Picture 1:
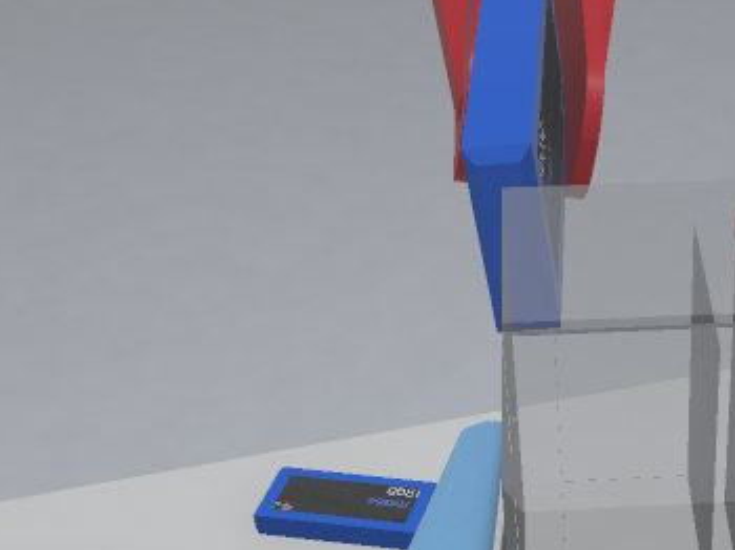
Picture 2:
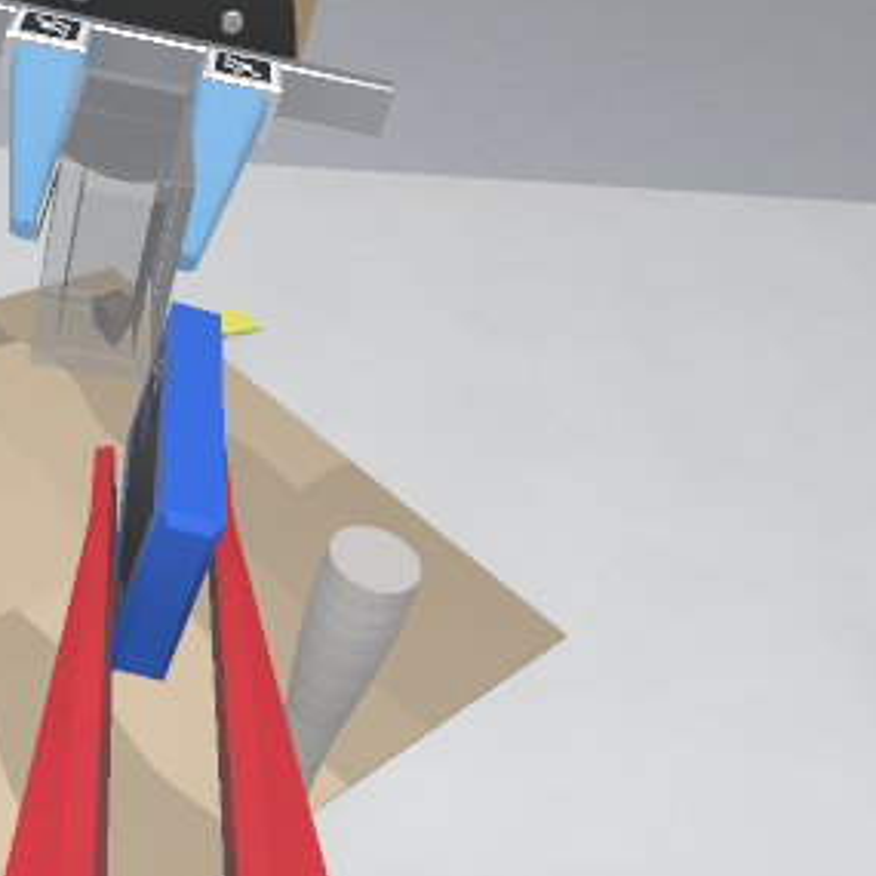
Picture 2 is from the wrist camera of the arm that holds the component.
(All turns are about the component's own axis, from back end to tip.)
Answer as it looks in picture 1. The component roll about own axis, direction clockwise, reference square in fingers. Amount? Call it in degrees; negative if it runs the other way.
-17
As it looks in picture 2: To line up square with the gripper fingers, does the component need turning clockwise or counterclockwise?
Counterclockwise
